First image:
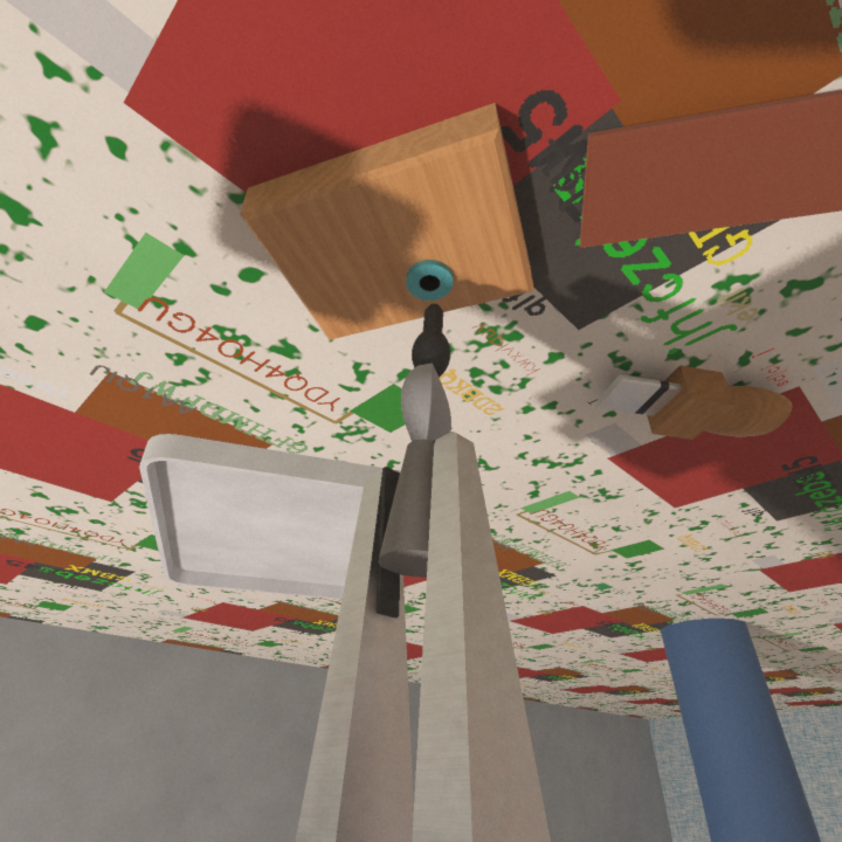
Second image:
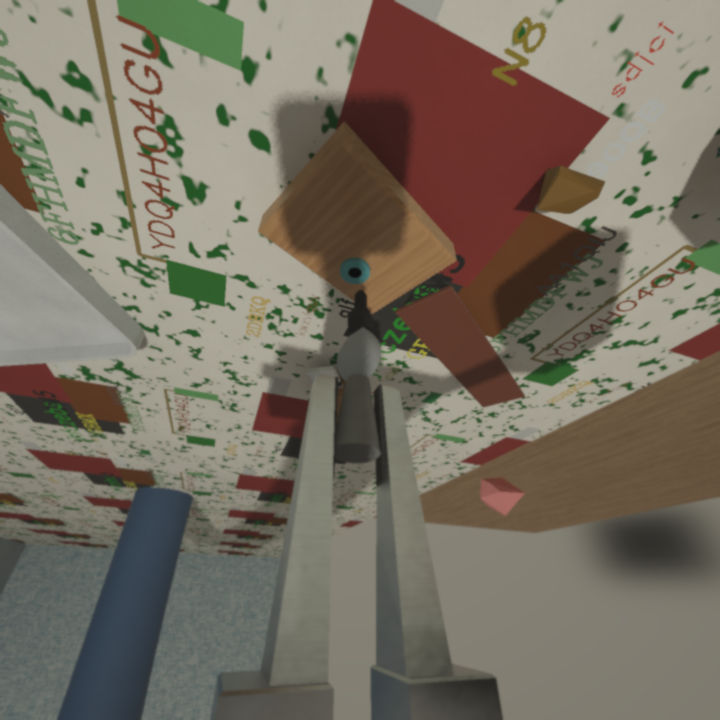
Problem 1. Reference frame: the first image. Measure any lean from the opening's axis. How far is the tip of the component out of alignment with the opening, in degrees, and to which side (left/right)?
3.2 degrees, right
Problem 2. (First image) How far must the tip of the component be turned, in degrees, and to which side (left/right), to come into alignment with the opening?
3.2 degrees, left
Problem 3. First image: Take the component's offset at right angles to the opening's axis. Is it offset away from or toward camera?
Toward
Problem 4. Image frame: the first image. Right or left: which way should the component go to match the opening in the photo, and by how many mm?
Left, 1 mm
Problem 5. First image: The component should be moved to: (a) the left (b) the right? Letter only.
a
